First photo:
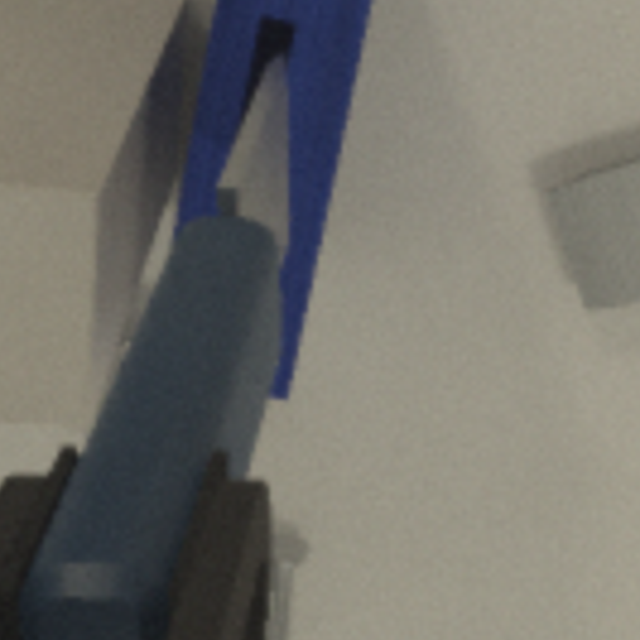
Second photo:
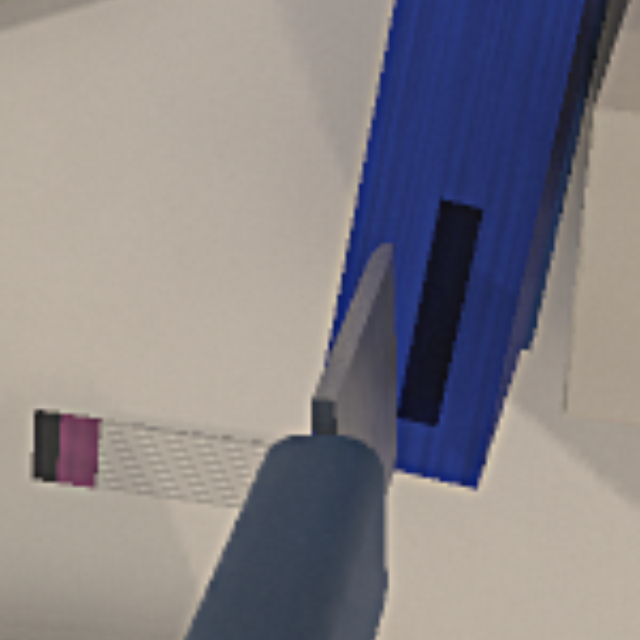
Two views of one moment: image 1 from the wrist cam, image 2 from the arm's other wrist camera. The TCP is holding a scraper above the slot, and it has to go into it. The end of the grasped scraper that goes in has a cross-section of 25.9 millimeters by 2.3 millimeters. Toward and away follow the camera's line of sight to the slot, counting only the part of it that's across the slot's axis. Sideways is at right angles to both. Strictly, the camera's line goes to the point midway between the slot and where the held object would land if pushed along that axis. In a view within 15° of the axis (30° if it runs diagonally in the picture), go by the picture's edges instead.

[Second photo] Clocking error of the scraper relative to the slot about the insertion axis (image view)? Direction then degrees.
CCW 12 deg
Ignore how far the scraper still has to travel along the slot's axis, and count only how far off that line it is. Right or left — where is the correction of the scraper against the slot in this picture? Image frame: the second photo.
Right
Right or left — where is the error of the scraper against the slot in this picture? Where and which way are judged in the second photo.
Left
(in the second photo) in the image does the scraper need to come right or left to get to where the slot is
right
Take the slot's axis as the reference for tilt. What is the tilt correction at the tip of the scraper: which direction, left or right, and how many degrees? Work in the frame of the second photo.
Right, 2°
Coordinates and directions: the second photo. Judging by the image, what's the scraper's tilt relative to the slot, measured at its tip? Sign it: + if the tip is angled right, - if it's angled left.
-2°
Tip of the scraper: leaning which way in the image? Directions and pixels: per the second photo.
Left
